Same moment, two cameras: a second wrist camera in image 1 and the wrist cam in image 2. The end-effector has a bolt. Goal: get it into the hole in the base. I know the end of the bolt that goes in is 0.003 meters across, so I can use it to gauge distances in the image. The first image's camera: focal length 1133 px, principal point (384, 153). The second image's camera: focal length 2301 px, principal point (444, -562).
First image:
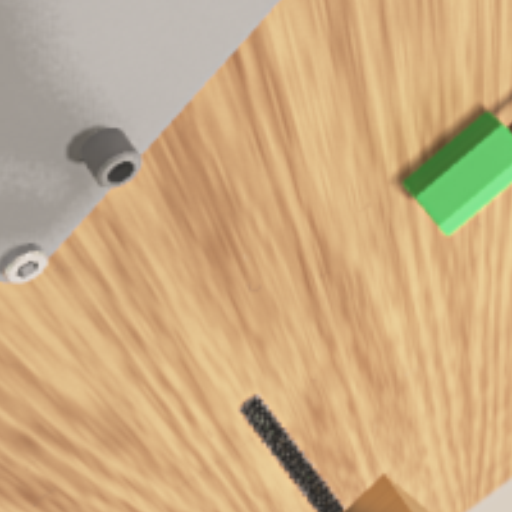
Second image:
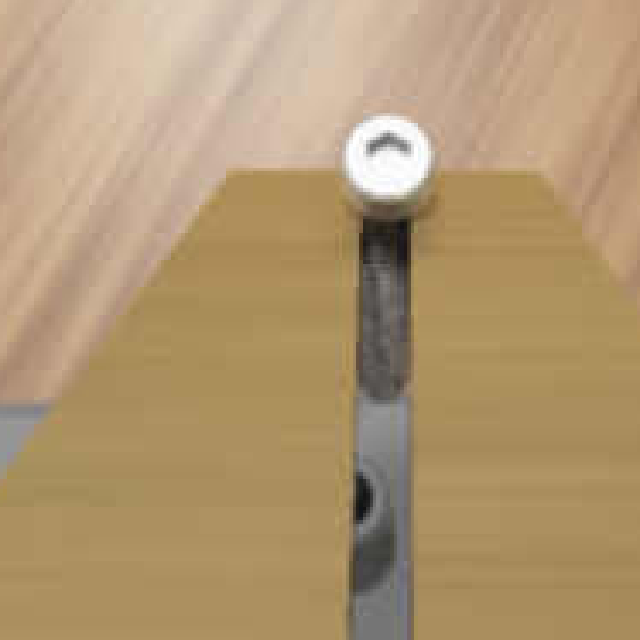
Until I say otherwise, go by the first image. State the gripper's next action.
Tilt the bolt's back end 3° left and 8° closer to the camera, pivoting on its tip. Move the bolt 2 mm right. Then guide it straight in.
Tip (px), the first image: (248, 401)
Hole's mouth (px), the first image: (120, 172)
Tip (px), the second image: (382, 379)
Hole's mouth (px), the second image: (346, 497)
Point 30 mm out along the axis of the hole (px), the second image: (341, 385)
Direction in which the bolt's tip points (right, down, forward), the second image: [-0.03, 0.71, 0.71]
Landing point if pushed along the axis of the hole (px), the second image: (381, 508)
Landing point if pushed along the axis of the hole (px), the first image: (104, 184)
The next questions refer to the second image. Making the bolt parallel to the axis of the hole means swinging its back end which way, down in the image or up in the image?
Down
